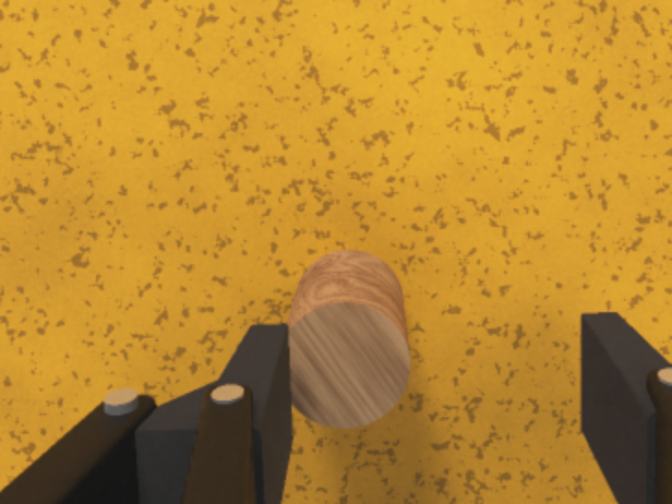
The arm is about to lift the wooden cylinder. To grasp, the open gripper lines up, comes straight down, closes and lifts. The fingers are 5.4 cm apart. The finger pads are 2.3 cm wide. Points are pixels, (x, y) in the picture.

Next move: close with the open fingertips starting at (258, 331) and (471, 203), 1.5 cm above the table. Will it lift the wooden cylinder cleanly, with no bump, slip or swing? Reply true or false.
true
